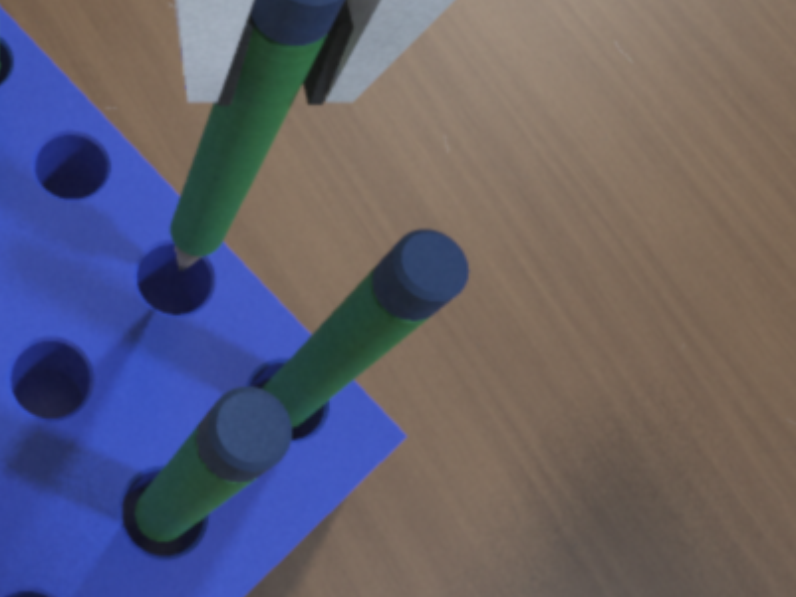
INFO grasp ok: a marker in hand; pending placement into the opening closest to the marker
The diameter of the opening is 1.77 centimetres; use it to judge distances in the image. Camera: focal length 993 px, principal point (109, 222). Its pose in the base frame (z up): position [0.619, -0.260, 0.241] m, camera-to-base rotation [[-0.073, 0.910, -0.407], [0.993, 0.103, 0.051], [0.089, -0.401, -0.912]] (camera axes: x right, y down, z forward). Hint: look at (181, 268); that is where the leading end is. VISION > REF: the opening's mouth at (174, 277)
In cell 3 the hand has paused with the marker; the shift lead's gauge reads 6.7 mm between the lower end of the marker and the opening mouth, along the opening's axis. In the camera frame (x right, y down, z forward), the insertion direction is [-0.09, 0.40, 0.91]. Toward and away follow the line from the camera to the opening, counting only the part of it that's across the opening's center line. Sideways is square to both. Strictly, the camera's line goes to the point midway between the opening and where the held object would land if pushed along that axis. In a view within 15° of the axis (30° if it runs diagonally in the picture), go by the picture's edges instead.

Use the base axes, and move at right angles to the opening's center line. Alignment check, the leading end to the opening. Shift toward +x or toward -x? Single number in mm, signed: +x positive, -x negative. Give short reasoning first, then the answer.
Move to the right ≈ -0.5 mm, along [0.32, 0.95, 0.00]
Move further from the camera ≈ 0.1 mm, along [-0.95, 0.32, 0.00]
x: -0.5 × 0.32 + 0.1 × -0.95 = -0.3 mm
Answer: -0.3
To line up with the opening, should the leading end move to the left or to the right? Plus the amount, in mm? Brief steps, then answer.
Leading end at (181, 268), opening at (174, 277)
Gap along the axis ≈ 6.7 mm
Pushed straight in, it lands at (176, 278)
Its miss has a component of 2.2 px to the right
Scale that way ≈ 4.31 px/mm
Offset = 2.2 / 4.31 = 0.5 mm
Answer: left, 0.5 mm
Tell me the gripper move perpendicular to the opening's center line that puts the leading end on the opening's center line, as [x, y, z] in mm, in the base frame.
[-0.2, -0.5, 0.0]
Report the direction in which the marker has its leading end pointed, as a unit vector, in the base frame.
[-0.01, 0.00, -1.00]
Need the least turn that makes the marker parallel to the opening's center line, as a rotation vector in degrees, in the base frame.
[0, -1, 0]
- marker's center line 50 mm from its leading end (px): (222, 171)
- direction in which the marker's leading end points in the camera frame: [-0.08, 0.39, 0.92]
